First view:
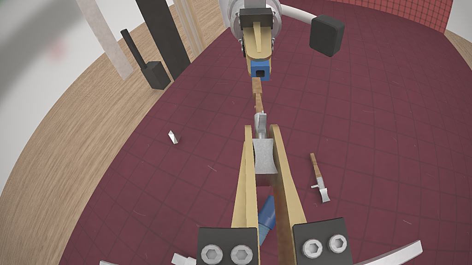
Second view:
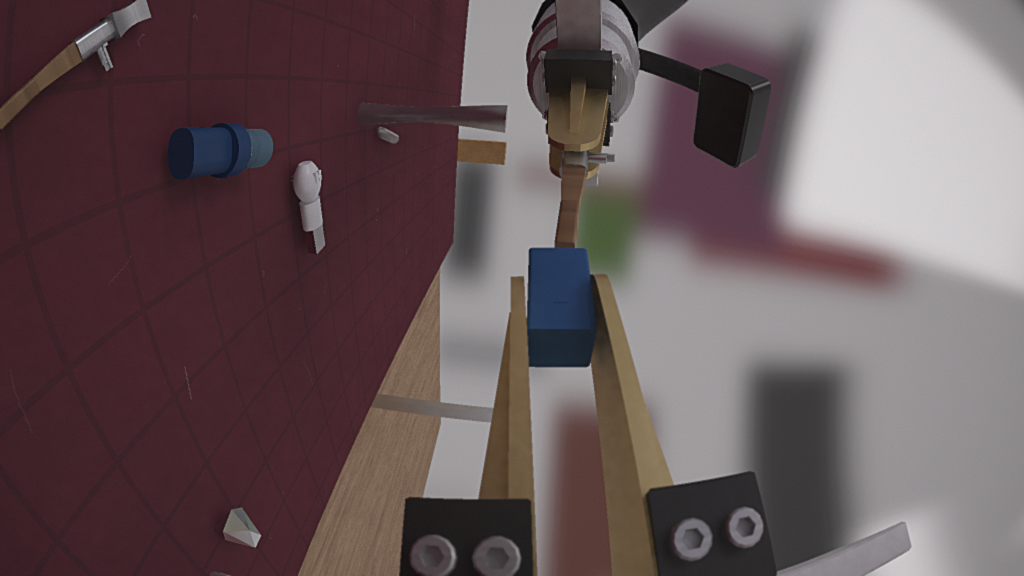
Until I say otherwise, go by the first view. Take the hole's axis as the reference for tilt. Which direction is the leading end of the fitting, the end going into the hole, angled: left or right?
left

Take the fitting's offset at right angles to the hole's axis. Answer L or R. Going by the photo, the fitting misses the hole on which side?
L

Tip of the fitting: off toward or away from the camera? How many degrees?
Away, 7°

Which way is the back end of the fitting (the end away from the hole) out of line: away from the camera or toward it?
Toward it

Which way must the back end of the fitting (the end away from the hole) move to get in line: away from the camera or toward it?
Away from the camera

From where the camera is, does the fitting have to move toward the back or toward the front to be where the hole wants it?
back

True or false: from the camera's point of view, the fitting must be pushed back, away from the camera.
True
